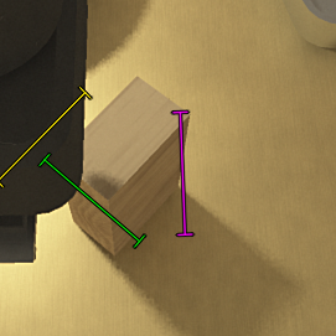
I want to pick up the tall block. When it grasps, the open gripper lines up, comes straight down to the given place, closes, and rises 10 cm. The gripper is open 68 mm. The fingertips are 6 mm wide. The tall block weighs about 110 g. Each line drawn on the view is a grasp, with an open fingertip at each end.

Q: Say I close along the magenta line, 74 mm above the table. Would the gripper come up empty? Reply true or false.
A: true
